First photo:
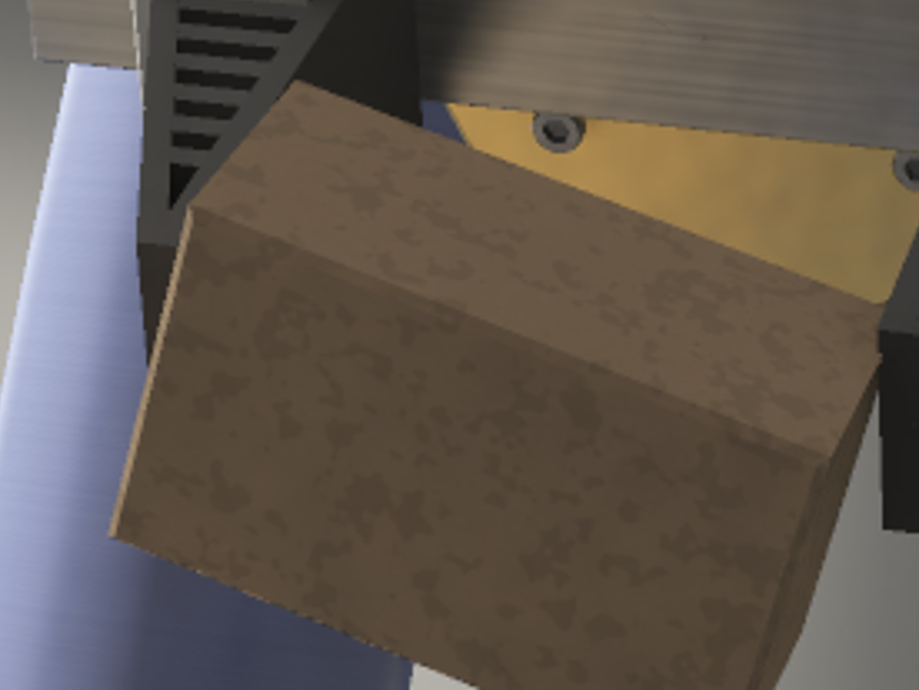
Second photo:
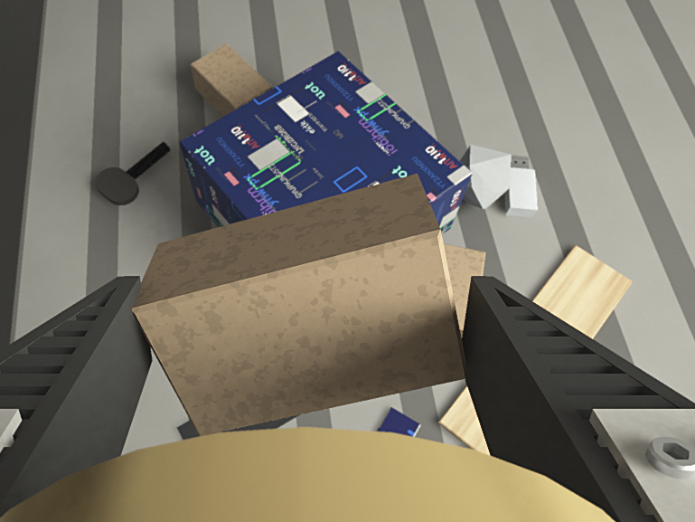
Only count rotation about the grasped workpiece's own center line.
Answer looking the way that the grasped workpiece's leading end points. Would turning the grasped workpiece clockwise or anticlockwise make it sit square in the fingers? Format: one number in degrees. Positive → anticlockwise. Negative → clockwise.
-16
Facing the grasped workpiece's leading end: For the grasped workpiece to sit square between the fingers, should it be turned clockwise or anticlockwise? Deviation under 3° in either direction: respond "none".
anticlockwise
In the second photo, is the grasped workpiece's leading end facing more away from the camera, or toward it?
away
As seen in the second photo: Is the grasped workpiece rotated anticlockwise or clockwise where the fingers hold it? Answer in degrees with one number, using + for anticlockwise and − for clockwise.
16
